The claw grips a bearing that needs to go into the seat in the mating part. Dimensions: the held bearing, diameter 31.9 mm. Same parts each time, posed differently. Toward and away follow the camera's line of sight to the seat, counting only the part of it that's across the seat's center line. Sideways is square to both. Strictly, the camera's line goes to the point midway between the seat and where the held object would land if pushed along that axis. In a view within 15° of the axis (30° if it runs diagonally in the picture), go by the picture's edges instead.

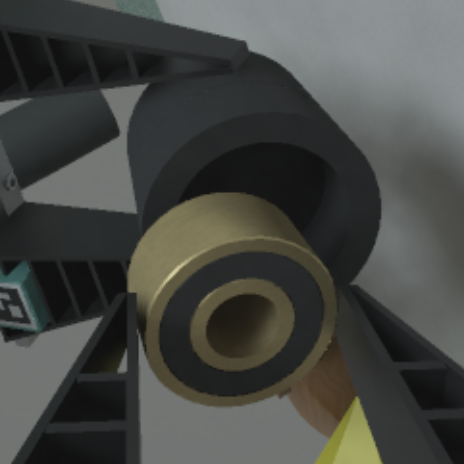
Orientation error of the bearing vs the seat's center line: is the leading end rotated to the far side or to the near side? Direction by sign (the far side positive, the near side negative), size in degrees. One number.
-2
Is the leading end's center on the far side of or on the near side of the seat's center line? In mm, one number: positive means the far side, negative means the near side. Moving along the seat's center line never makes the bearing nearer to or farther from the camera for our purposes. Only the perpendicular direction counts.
2.3
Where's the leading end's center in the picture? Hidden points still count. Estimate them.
(216, 273)
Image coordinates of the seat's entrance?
(262, 225)

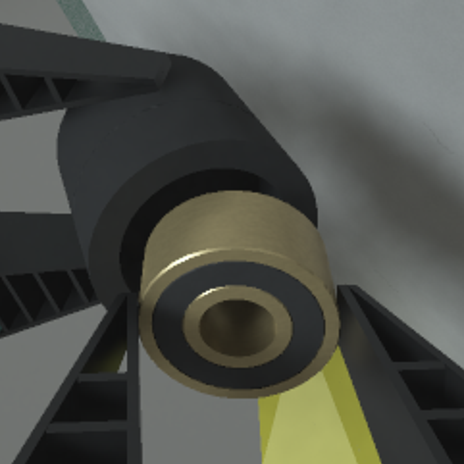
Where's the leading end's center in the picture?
(234, 266)
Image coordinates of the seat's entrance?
(206, 245)

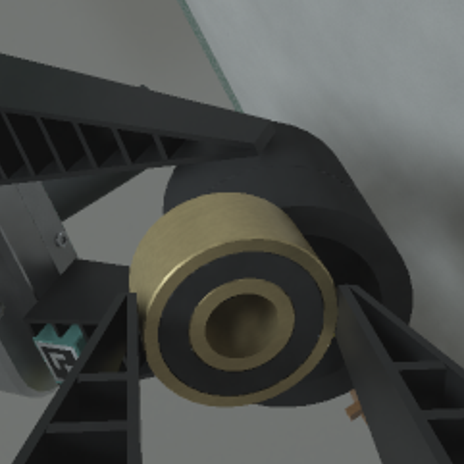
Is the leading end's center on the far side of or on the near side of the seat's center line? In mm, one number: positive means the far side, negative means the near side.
-13.9
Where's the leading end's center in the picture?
(218, 273)
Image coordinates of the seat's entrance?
(292, 312)

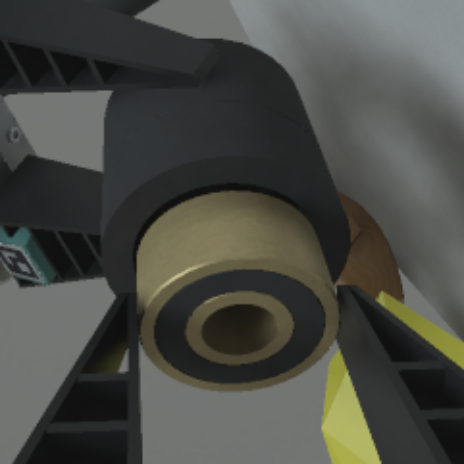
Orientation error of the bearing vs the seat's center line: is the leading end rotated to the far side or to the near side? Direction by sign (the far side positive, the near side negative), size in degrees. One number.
0
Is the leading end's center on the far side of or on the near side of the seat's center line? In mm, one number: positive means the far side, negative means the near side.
-0.2
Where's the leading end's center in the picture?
(227, 261)
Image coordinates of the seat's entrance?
(225, 254)

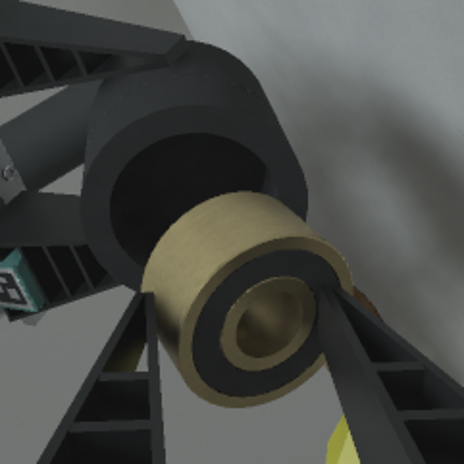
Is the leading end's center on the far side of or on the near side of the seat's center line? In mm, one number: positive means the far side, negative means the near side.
4.5
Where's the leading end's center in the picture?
(226, 274)
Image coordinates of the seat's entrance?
(193, 209)

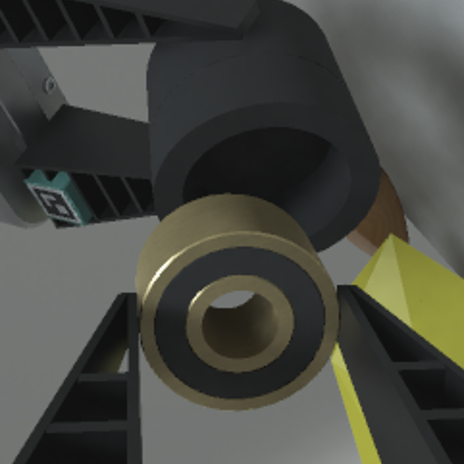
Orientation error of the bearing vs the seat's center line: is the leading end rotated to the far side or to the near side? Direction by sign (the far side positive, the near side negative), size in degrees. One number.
21
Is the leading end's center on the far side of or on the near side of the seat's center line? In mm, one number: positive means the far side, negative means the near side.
0.4
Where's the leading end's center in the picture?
(226, 277)
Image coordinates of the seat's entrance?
(266, 192)

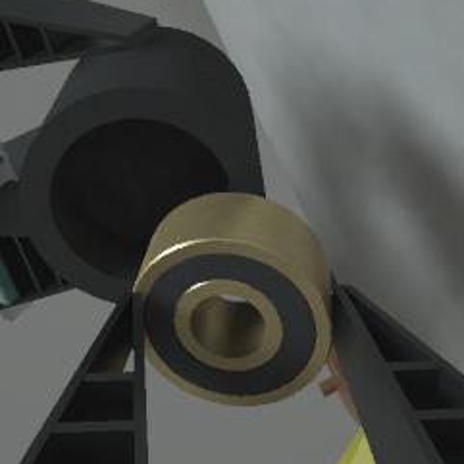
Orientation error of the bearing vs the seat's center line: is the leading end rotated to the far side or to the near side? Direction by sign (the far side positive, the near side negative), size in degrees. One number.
-1
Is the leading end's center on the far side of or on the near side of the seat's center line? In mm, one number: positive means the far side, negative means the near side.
10.4
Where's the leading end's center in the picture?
(236, 272)
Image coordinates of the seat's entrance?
(140, 203)

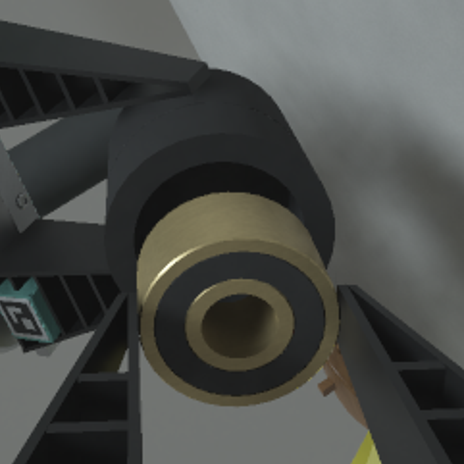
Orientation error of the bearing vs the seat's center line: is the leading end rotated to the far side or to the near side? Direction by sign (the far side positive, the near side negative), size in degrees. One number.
0
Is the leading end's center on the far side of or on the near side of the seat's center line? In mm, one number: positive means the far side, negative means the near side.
0.0
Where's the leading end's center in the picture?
(227, 273)
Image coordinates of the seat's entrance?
(219, 240)
